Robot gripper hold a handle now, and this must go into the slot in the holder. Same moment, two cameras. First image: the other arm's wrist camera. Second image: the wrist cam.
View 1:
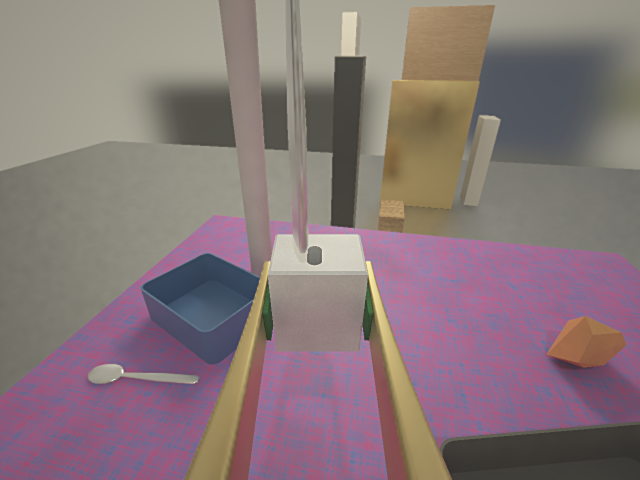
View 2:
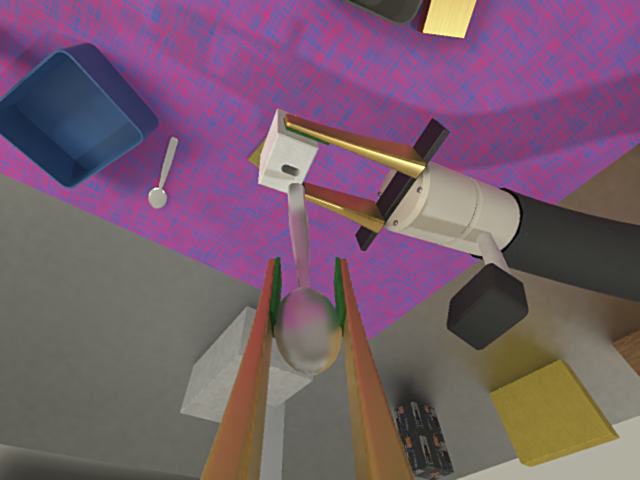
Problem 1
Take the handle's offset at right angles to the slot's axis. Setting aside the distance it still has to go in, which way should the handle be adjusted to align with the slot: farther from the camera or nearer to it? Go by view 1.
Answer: Farther
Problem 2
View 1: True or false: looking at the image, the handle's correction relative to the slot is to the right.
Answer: True
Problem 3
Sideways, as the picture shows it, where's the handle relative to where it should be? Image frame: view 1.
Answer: Too far left
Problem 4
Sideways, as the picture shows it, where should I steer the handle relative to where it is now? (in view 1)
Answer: Further right
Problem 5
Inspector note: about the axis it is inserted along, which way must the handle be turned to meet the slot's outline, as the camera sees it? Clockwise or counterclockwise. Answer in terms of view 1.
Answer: clockwise
